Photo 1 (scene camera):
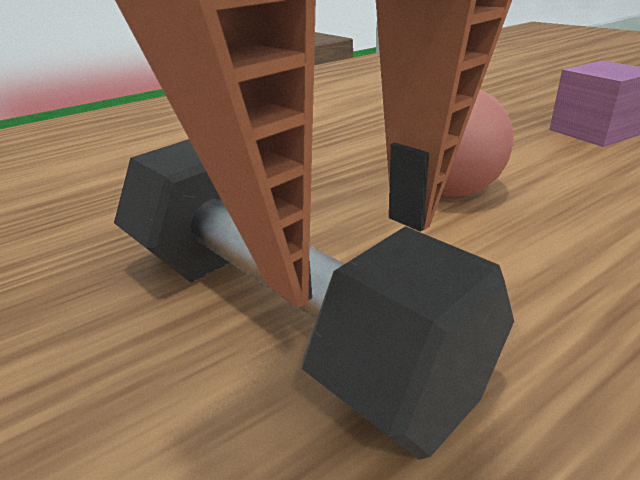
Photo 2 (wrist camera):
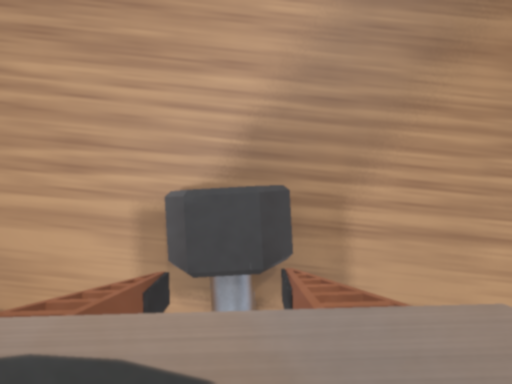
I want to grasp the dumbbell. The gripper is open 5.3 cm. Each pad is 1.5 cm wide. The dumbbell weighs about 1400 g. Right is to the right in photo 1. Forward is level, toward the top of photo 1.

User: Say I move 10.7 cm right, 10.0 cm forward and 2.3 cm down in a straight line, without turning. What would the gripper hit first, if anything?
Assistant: The dumbbell
